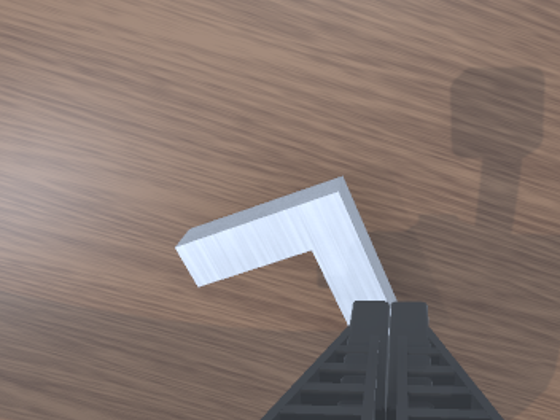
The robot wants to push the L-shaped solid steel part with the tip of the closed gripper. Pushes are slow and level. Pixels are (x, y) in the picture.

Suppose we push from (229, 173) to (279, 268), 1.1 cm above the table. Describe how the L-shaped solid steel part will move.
It slides, and turns counterclockwise by about 15° (seen from above).
